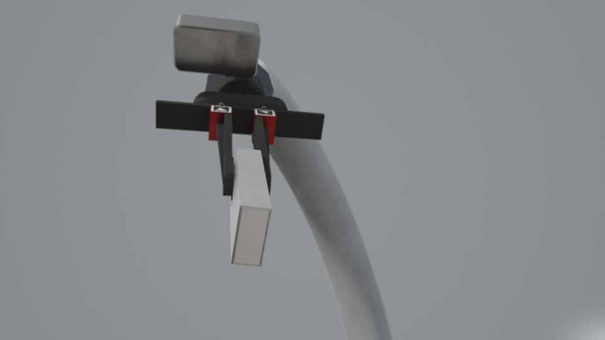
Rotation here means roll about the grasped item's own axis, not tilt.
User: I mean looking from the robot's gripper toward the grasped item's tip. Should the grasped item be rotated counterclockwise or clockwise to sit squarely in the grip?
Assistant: Clockwise
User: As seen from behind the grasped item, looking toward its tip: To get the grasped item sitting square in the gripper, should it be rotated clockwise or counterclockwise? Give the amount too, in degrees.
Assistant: 4° clockwise
